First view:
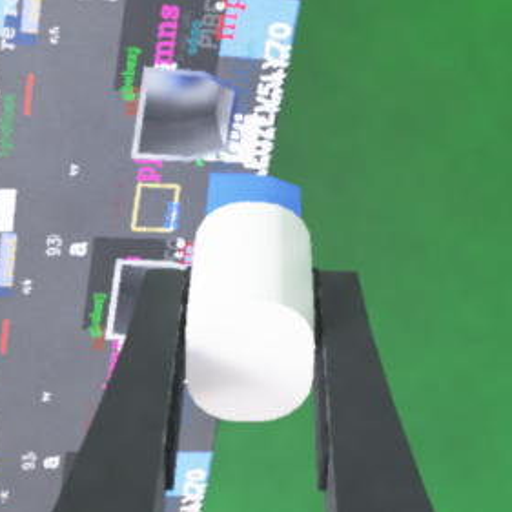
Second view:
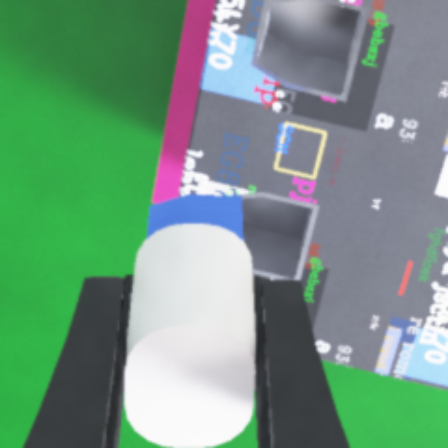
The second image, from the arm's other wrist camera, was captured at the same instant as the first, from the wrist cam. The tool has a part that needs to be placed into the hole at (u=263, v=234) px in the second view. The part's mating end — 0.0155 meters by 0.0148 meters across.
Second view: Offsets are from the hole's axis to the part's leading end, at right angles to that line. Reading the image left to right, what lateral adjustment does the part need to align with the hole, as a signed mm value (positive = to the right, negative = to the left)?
+11.4 mm
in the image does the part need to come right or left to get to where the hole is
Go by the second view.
right
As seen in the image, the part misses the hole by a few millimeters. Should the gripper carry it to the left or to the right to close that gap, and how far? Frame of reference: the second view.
To the right, 11.4 mm
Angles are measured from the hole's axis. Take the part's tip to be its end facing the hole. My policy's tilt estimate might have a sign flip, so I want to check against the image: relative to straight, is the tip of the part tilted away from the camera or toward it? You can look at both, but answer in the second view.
The tip is tilted away from the camera.
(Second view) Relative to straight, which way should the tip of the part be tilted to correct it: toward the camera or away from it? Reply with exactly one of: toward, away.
toward
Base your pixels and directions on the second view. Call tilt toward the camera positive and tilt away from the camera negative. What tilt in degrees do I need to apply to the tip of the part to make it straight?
+3°
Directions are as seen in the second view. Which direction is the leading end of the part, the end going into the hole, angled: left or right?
left
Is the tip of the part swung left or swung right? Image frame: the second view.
It's swung left.
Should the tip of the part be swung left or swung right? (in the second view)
It should be swung right.
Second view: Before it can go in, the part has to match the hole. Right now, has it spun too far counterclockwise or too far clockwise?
counterclockwise
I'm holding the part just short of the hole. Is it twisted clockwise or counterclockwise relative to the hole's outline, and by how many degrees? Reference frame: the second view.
Counterclockwise, 8 degrees.
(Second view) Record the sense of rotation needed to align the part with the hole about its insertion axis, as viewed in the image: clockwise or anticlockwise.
clockwise
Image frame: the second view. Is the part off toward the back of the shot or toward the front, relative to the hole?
Toward the front
